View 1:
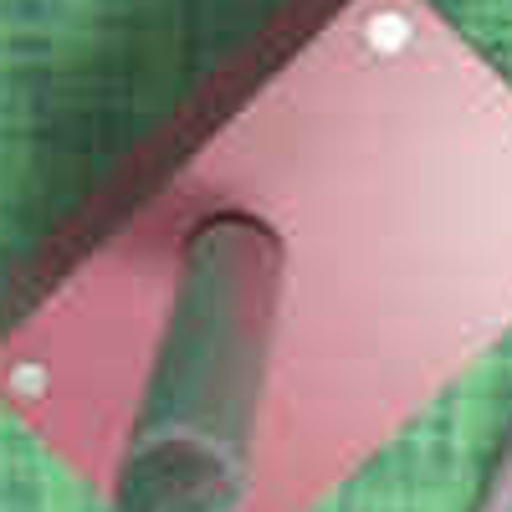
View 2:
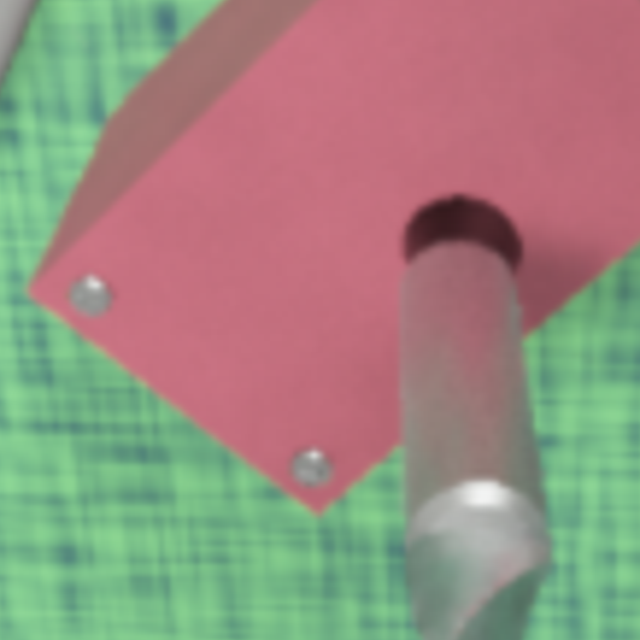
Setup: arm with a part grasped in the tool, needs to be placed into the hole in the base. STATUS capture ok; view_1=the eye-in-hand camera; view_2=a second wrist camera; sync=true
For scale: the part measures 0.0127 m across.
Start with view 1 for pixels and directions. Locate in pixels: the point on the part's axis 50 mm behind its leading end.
(184, 465)
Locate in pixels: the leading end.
(234, 265)
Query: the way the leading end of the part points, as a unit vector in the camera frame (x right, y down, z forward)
[0.19, -0.33, 0.92]
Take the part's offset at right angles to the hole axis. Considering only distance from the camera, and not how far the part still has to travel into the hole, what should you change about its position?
Move it farther from the camera
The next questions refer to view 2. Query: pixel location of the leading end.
(456, 291)
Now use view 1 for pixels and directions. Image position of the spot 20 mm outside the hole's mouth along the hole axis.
(237, 308)
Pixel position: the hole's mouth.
(233, 260)
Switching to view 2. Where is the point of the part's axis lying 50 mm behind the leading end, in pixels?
(476, 530)
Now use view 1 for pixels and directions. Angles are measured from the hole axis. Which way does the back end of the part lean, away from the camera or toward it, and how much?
Away from the camera, 7 degrees.
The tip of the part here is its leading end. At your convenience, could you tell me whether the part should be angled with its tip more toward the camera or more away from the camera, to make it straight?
Away
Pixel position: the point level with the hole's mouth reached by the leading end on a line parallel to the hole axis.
(233, 250)
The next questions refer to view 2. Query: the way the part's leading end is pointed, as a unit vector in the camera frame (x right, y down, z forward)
[-0.04, -0.38, 0.92]
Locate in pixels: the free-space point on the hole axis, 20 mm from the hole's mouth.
(444, 348)
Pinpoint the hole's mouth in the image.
(461, 247)
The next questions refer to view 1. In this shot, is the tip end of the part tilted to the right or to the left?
It's tilted to the right.
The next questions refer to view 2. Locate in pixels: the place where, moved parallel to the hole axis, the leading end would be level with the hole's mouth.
(462, 258)
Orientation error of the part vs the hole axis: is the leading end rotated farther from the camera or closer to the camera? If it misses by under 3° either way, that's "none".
farther
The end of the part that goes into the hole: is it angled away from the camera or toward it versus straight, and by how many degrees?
Away from the camera, 9°
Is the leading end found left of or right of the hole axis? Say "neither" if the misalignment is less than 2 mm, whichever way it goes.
neither
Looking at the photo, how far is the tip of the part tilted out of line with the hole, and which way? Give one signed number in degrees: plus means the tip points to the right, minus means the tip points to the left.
-6°
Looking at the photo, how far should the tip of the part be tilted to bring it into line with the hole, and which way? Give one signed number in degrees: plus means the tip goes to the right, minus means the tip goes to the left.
6°
